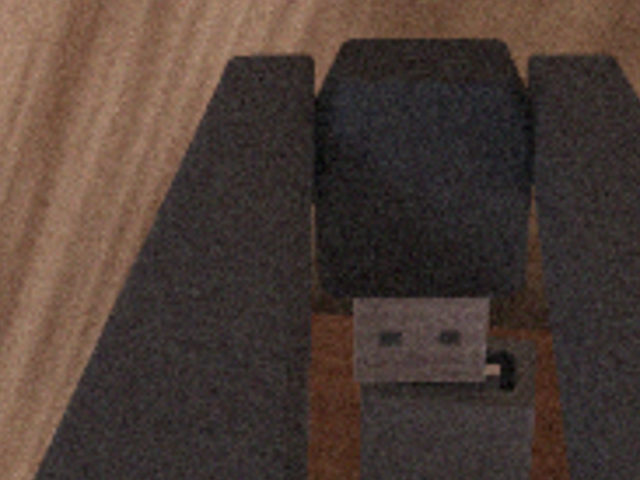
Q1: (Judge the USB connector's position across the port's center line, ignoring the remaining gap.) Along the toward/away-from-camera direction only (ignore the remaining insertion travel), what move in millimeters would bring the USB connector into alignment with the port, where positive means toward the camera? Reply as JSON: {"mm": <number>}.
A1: {"mm": -2.6}
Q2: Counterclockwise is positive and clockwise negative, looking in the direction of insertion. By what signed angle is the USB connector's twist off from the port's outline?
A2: +6°
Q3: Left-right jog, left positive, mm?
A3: -2.9 mm
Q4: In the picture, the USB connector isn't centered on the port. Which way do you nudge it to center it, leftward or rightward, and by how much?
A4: Rightward, 2.9 mm
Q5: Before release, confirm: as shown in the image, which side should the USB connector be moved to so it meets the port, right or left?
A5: Right
